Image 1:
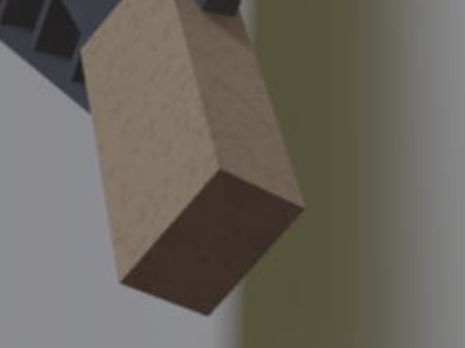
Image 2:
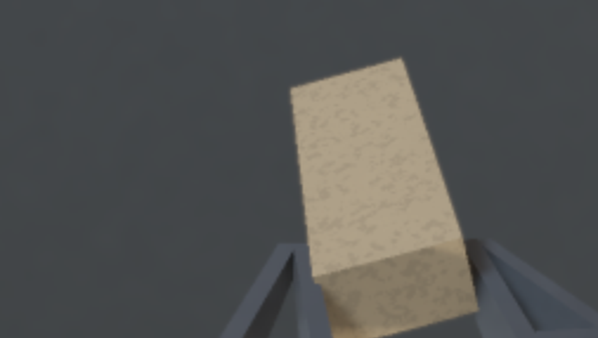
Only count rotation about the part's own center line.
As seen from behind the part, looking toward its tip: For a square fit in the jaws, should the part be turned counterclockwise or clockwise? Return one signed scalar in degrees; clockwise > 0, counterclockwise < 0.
17

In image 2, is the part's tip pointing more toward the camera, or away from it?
away
